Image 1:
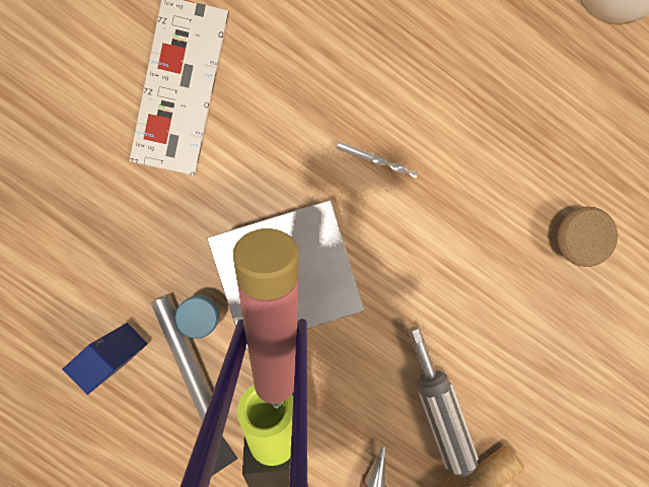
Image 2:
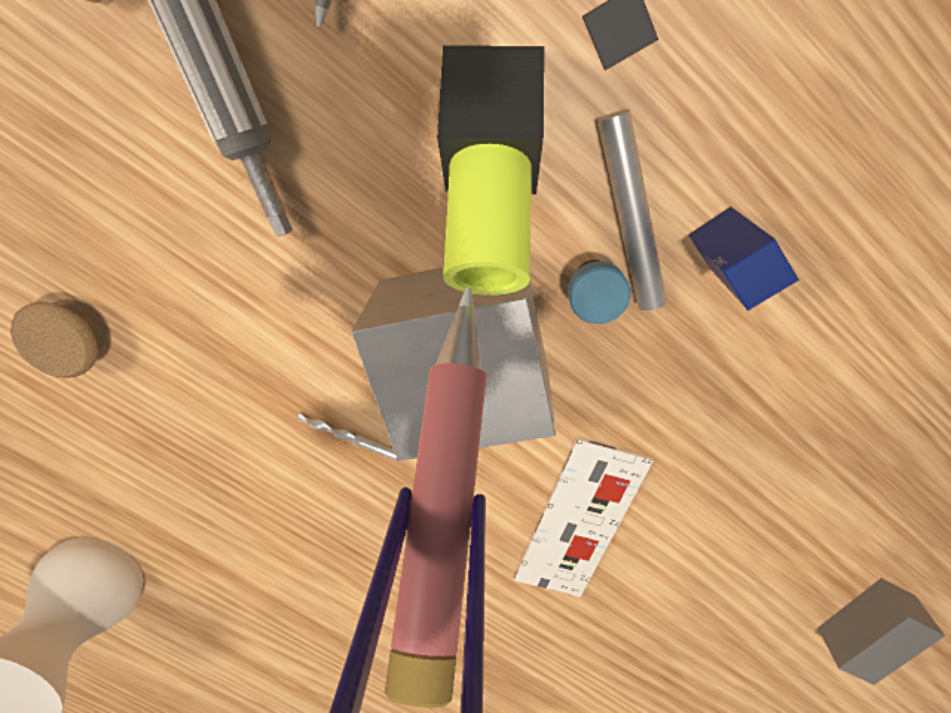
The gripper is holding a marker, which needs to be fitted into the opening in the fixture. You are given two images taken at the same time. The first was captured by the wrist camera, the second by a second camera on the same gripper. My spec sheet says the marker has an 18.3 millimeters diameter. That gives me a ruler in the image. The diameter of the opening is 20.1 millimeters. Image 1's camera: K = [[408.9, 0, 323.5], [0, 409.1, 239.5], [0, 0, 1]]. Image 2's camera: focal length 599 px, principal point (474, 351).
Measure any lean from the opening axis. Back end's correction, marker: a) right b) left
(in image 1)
b

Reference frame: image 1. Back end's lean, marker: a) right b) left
a

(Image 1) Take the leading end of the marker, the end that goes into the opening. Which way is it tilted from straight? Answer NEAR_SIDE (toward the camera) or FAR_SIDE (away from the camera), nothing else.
FAR_SIDE

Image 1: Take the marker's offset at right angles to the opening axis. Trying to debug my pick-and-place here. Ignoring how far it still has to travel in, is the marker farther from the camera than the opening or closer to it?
Closer

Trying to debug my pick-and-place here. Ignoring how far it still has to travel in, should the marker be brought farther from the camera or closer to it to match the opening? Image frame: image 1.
Farther

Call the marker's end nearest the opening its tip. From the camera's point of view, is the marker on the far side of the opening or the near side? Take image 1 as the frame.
The near side

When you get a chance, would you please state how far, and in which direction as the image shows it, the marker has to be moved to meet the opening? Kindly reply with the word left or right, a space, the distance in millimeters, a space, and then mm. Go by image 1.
left 5 mm
